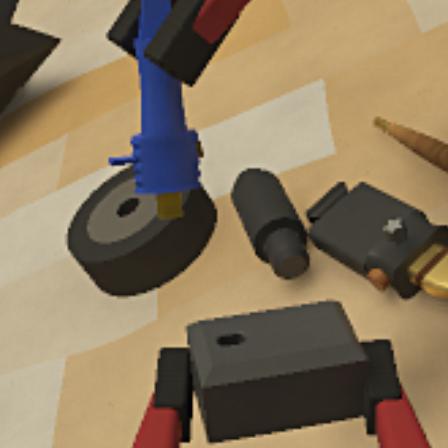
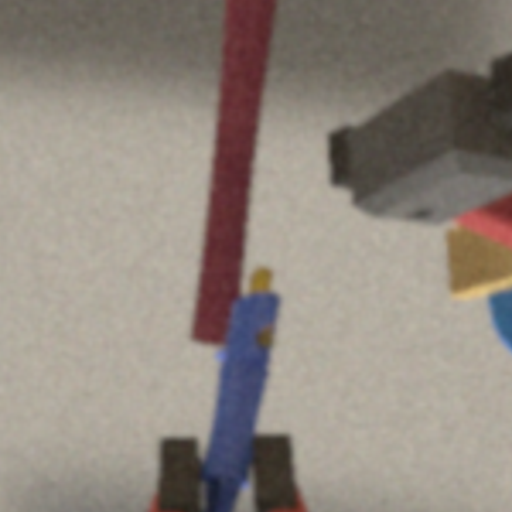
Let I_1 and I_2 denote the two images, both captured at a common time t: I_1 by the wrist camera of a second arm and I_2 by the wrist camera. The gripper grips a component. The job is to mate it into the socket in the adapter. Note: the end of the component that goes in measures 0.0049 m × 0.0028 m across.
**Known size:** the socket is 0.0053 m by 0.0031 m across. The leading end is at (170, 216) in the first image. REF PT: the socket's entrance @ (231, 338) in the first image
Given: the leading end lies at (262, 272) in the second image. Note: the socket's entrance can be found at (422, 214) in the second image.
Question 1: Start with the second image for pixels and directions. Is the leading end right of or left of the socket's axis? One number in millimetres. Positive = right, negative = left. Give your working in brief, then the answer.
Leading end at (262, 272), socket at (422, 214)
Gap along the axis ≈ 10.9 mm
Pushed straight in, it lands at (260, 207)
Its miss has a component of 161.2 px left
Scale that way ≈ 6.05 px/mm
Offset = 161.2 / 6.05 = 26.6 mm
Answer: -26.6

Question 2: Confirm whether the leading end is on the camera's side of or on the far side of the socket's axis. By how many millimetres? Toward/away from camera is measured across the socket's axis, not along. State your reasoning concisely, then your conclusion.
The second image: leading end at (262, 272), socket at (422, 214)
The first image: leading end at (170, 216), socket at (231, 338)
Let g be the gap along the axis, d the offset away from the second image's camera, and s the offset to the right in the second image
s ≈ -26.7 mm
In the second image it looks 7.3 mm out along the axis: 0.96 g + 0.29 d + 0.02 s = 7.3
In the first image it looks -10.2 mm across the axis (right is positive): -0.77 d + 0.64 s = -10.2
Solving: g = 10.9 mm, d = -8.9 mm
Answer: Camera's side, 8.9 mm

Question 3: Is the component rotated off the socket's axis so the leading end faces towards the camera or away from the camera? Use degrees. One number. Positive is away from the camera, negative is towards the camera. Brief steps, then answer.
If it were straight, the component would be seen about 76° from end-on
It's seen about 67° from end-on
Its tail end leans 76 - 67 = 9° towards the camera, so its leading end points away from the camera
Answer: 9

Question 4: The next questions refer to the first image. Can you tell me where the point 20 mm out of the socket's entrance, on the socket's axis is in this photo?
(224, 243)

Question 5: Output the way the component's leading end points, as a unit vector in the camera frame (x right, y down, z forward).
[0.04, 0.95, 0.30]

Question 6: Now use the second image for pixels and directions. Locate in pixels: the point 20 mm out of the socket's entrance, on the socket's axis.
(430, 330)

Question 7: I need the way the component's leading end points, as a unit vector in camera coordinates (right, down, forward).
[0.17, -0.92, 0.36]

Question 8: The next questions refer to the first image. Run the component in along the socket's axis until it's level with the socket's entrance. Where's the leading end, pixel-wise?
(175, 263)
